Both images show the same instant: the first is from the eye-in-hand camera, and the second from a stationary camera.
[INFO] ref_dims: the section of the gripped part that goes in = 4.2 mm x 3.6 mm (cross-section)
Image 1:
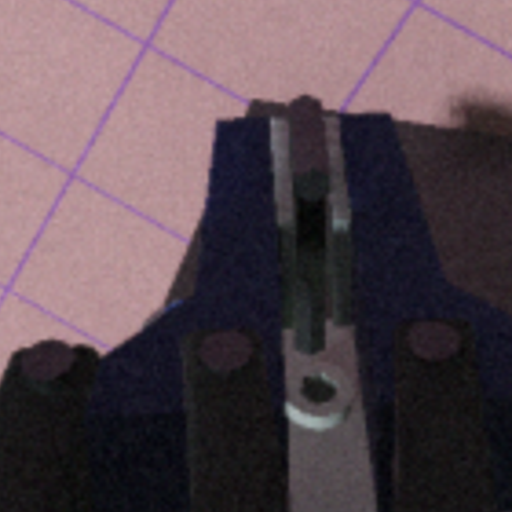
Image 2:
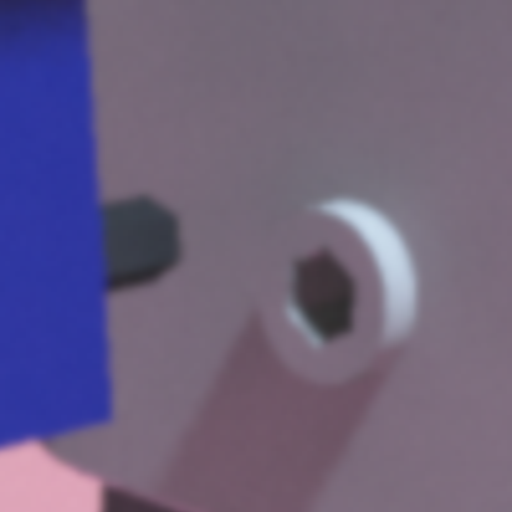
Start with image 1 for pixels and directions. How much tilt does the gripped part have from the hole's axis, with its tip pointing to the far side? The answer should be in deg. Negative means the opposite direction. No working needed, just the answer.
-1

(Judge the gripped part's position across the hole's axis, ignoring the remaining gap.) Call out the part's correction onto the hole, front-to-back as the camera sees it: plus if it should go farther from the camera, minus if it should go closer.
+5 mm

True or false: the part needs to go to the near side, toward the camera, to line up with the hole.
False

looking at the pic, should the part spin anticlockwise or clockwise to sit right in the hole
clockwise

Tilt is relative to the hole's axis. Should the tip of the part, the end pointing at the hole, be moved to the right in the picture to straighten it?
No

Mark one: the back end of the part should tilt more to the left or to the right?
right

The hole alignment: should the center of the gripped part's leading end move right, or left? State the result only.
right

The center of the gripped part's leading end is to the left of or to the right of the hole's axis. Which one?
left
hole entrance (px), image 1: (318, 388)
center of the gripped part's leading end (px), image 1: (309, 344)
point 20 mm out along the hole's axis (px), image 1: (322, 262)
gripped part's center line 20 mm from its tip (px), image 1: (307, 206)
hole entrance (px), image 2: (321, 296)
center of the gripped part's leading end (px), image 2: (155, 237)
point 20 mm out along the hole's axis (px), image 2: (12, 365)
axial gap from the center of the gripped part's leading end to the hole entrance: 12 mm
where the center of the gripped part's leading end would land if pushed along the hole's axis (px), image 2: (335, 200)
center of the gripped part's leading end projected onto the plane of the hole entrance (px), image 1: (307, 419)
